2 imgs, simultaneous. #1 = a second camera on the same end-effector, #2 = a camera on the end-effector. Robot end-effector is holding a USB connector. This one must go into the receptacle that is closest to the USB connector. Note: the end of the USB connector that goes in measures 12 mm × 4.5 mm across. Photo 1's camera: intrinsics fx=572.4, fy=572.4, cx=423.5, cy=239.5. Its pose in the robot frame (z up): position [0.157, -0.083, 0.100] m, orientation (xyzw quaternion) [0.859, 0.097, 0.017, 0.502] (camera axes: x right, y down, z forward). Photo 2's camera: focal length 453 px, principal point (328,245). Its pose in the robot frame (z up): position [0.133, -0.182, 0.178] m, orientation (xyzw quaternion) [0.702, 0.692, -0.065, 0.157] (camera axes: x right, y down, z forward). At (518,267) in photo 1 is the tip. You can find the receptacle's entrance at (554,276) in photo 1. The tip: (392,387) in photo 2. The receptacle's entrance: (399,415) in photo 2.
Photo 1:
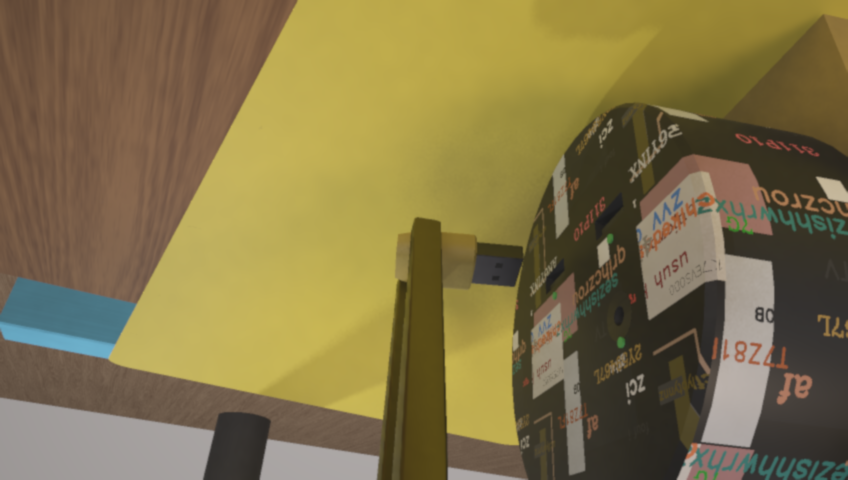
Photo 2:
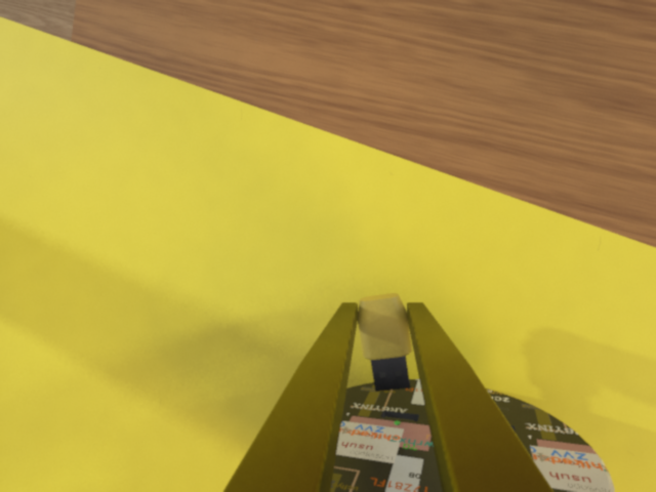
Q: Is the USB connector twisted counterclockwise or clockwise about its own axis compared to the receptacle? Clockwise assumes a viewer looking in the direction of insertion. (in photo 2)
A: Counterclockwise
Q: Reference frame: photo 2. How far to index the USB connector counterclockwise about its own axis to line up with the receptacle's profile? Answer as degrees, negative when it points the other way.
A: -11
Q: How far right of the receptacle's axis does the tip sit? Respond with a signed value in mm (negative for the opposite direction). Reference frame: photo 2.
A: -2
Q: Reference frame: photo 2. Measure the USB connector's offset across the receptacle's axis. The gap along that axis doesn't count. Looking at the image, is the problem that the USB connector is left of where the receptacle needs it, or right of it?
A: It's left of it.
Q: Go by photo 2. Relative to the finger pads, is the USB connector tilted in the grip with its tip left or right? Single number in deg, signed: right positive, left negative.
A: 7
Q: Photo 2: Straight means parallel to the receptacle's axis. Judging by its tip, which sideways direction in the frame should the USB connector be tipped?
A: Left
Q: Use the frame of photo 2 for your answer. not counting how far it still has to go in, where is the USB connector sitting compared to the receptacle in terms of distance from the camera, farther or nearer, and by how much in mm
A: farther, 3 mm
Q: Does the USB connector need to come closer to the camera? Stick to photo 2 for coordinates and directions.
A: Yes.
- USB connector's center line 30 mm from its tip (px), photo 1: (403,257)
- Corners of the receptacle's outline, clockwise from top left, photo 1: (563,257), (564,275), (546,295), (545,278)
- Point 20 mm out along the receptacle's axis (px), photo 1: (478,265)
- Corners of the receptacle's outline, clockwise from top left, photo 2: (383,410), (419,414), (417,421), (380,417)
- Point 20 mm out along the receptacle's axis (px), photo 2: (398,359)
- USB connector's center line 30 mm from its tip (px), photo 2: (379,302)
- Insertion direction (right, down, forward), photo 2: [0.03, 0.99, 0.13]
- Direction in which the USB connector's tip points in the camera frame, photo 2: [0.16, 0.98, 0.08]
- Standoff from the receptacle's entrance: 9 mm
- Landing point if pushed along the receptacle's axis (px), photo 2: (393,410)
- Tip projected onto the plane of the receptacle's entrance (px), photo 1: (550,271)
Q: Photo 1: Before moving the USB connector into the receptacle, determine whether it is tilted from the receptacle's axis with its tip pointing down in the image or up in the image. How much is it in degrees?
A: Up, 3 degrees
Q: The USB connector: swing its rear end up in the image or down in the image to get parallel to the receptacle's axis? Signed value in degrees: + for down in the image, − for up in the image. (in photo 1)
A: -3
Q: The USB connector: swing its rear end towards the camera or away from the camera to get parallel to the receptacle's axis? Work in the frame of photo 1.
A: Towards
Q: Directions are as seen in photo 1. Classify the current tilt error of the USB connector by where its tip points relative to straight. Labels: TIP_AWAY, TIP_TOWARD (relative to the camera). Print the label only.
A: TIP_TOWARD
